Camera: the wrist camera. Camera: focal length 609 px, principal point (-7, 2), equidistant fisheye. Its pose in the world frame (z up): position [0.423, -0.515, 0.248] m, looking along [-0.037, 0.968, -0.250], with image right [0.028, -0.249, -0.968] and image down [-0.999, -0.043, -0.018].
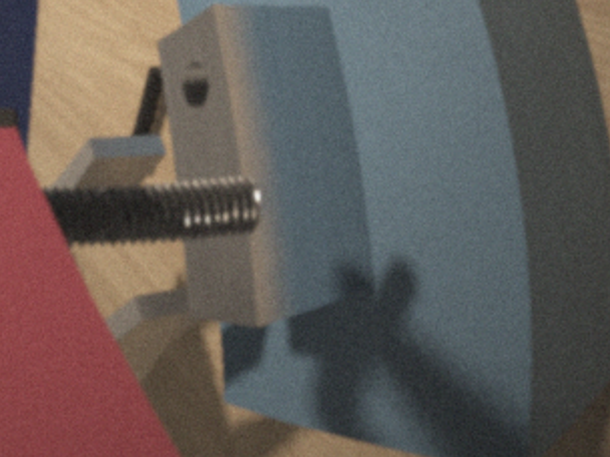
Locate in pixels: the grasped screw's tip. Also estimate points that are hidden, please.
(250, 205)

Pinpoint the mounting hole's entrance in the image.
(195, 85)

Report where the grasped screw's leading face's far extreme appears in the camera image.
(239, 204)

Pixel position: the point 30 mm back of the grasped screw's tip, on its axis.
(68, 217)

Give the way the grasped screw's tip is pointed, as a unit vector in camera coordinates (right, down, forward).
[1.00, 0.00, 0.00]

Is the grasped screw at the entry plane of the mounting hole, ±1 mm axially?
No

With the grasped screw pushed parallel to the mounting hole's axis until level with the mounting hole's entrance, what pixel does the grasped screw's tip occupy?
(297, 196)

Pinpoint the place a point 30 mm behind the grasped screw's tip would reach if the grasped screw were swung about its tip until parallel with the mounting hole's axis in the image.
(81, 231)

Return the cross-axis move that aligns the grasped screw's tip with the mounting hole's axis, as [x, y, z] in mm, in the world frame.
[13.5, 35.5, 0.0]

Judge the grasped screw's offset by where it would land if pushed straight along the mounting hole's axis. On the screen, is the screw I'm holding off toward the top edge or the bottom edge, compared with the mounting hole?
bottom

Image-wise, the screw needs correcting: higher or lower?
Higher

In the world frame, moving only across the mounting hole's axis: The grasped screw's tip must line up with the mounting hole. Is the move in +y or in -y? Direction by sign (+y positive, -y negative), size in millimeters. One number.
+35

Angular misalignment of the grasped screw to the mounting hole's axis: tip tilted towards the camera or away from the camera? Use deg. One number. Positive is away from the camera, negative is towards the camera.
-14

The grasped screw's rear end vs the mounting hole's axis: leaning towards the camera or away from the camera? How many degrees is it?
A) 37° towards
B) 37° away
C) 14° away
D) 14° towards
C

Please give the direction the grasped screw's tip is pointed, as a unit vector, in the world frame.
[0.03, -0.25, -0.97]

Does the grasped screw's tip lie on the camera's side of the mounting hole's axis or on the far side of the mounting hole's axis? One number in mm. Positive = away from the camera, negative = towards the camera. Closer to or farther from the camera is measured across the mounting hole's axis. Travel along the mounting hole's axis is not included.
-30

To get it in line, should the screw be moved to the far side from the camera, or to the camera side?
To the far side from the camera, 30 mm.

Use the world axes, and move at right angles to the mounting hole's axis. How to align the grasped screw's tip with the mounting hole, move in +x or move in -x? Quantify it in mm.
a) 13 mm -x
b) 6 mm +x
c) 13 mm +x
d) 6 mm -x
c
